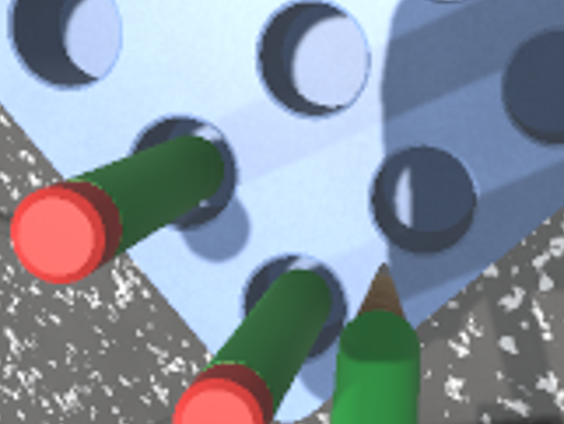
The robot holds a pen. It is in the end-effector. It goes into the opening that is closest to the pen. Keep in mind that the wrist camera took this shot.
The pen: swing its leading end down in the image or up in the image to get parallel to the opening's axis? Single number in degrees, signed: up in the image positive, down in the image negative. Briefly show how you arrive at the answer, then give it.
Leading end at (383, 266)
30 mm back along its center line: (377, 375)
If it were straight, that would be at (370, 299)
The difference has a component of 78.7 px down in the image
At about 8.91 px/mm, that's 78.7 / 8.91 = 8.8 mm
Its tail end leans asin(8.8 / 30) = 17° that way, so its leading end points up in the image
Answer: -17

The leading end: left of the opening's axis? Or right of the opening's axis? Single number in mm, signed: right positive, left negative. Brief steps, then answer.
Leading end at (383, 266), opening at (423, 201)
Gap along the axis ≈ 41.0 mm
Pushed straight in, it lands at (398, 232)
Its miss has a component of 26.1 px left
Scale that way ≈ 6.77 px/mm
Offset = 26.1 / 6.77 = 3.9 mm
Answer: -3.9

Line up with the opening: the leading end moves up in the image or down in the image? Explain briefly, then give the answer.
Leading end at (383, 266), opening at (423, 201)
Gap along the axis ≈ 41.0 mm
Pushed straight in, it lands at (398, 232)
Its miss has a component of 31.0 px down in the image
Scale that way ≈ 7.02 px/mm
Offset = 31.0 / 7.02 = 4.4 mm
Answer: Up
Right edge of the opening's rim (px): (475, 201)
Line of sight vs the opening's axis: 5 degrees
